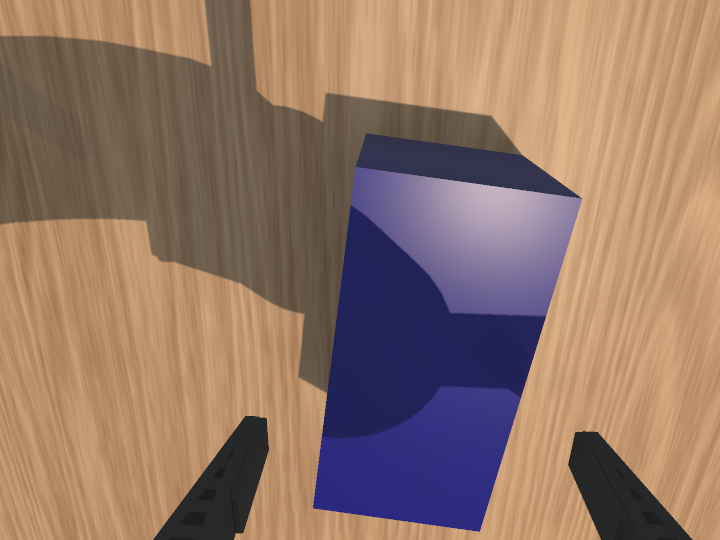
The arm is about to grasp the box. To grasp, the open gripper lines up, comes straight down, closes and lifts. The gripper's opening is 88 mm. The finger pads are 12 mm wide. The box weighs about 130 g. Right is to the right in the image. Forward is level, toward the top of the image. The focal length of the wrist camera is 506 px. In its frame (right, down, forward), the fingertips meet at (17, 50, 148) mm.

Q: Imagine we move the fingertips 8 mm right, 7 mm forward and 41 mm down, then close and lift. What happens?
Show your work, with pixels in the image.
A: Open fingertips: (314, 340) and (559, 350)
Their height above the table: 43 mm
Way in: clear.
The fingers overlap it by 24 mm from their tips.
Width at the pads: 62 mm
Once gripped, the pads press on it about 5° from head-on.
Weight: about 130 g
Center of mass: (421, 325), 3 mm horizontally from the middle of where it's gripped
The pads can hold that.
Answer: It's held firmly, and lifts cleanly.
